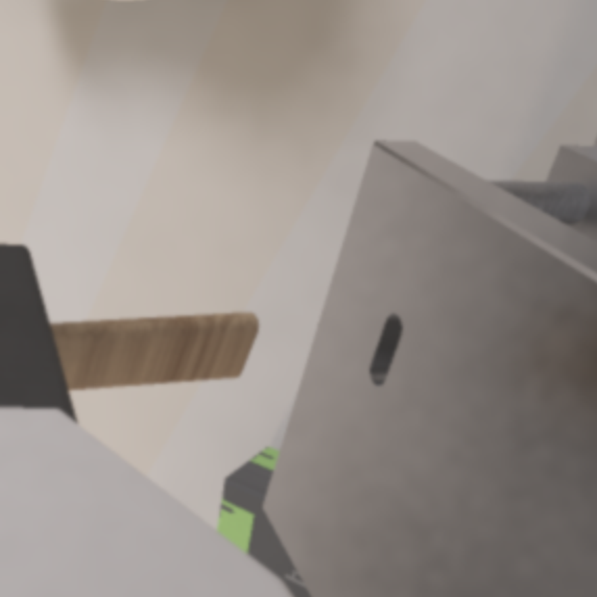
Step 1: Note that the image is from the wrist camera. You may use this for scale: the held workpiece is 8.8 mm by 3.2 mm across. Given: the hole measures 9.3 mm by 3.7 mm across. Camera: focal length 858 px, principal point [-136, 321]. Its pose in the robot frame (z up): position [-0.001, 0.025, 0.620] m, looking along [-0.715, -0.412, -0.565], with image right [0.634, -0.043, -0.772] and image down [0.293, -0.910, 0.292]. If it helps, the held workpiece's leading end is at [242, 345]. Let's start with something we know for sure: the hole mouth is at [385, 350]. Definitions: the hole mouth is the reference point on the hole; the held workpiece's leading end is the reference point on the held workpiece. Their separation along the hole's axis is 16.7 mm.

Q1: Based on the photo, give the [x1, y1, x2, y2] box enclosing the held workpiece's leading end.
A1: [226, 312, 259, 377]
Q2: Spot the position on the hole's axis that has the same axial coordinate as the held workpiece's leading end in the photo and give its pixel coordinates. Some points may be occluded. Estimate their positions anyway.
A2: [241, 345]
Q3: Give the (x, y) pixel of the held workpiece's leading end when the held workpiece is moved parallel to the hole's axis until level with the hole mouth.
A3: [386, 350]
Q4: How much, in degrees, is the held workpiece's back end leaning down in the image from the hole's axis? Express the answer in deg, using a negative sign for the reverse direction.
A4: 5
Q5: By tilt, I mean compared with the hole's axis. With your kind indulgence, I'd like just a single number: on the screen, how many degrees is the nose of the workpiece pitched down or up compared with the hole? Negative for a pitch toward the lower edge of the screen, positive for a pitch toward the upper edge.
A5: +5°
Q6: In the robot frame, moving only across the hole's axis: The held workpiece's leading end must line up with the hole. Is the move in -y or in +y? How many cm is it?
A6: 0.0 cm
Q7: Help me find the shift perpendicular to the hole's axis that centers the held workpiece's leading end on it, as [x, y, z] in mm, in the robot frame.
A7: [-0.1, -0.1, -0.1]
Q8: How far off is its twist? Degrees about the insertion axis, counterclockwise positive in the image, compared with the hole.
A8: -5
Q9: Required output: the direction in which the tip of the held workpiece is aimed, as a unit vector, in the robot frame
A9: [0.43, -0.09, -0.90]
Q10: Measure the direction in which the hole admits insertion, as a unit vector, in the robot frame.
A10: [0.67, -0.06, -0.74]
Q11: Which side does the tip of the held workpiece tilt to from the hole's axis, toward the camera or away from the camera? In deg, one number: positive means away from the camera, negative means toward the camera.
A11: 15
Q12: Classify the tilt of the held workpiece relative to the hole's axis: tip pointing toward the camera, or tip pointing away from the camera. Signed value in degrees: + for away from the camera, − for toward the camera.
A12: 15
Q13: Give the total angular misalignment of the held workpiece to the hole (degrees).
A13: 16 deg
